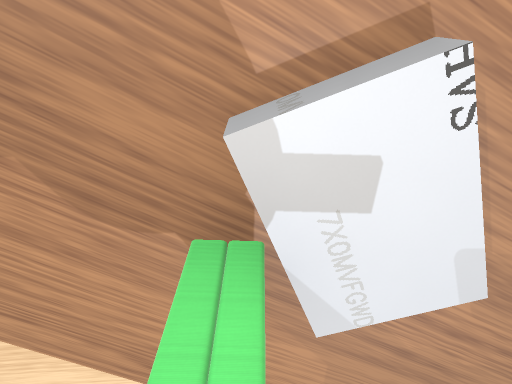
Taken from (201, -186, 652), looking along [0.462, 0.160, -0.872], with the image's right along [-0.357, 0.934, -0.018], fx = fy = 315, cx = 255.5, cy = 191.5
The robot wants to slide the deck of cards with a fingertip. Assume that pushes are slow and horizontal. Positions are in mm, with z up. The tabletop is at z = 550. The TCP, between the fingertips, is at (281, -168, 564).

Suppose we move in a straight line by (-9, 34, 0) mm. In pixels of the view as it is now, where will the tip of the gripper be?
(321, 273)

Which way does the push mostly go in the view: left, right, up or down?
right

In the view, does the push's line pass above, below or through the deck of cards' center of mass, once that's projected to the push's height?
Below it

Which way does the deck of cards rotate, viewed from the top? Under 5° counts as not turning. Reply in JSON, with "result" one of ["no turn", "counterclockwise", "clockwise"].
{"result": "counterclockwise"}
